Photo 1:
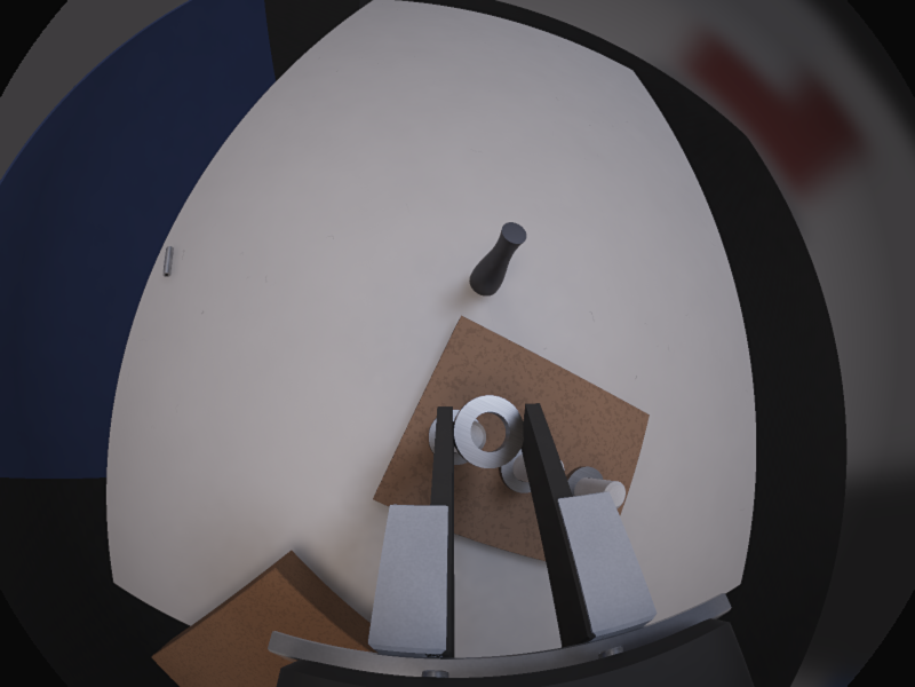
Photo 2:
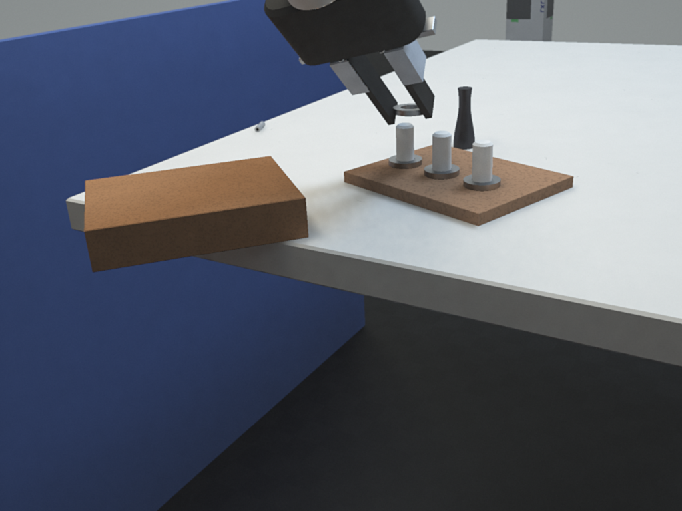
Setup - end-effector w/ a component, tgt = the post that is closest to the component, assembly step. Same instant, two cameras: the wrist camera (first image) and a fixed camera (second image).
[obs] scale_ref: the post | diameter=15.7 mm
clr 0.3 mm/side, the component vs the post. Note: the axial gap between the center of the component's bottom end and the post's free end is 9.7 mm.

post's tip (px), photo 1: [470, 437]
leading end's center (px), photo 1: [486, 432]
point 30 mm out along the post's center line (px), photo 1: [491, 436]
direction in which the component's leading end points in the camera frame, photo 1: [-0.20, 0.30, 0.93]
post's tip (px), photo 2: [404, 124]
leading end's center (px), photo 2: [410, 112]
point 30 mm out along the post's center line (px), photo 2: [404, 89]
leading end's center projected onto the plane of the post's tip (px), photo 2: [410, 124]
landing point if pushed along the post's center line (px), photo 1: [480, 432]
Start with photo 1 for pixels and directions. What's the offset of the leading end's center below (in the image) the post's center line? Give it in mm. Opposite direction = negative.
-2
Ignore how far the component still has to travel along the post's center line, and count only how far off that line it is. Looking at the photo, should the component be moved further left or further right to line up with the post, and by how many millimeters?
Further left, 5 mm
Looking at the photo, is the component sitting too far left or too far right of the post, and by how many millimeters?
Too far right, 5 mm
